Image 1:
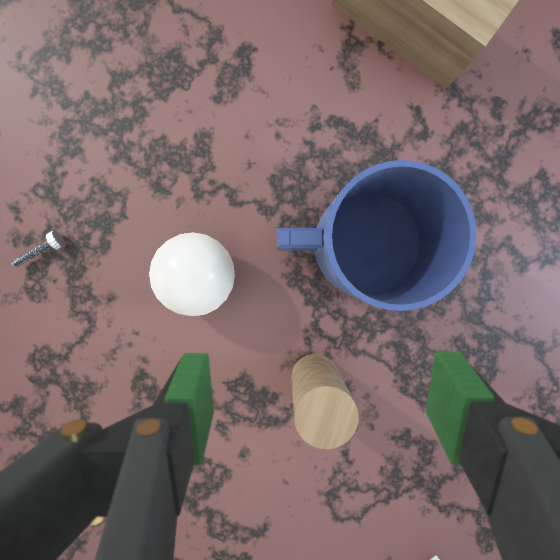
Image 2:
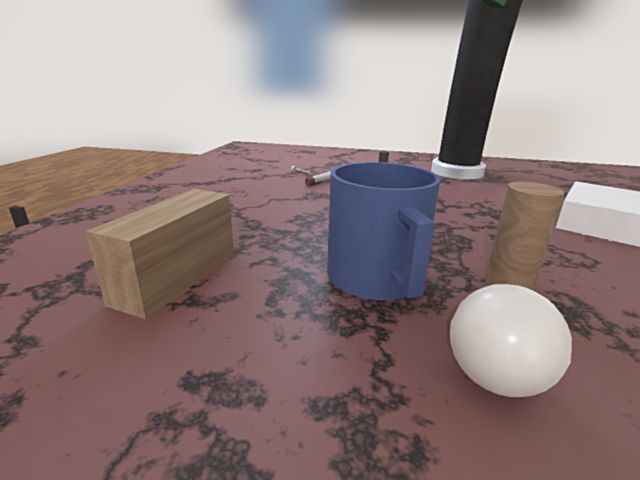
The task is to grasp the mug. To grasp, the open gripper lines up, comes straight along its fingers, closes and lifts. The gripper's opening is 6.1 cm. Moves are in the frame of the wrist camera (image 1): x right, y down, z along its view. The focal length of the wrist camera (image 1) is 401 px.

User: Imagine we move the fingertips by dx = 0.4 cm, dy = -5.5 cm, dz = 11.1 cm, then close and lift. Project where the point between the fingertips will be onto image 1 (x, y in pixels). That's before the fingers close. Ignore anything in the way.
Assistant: [307, 232]

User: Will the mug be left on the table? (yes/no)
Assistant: yes

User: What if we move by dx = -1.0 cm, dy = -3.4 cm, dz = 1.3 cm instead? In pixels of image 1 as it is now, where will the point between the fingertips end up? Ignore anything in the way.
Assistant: [285, 264]

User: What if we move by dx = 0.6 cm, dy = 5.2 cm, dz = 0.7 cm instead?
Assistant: [336, 549]
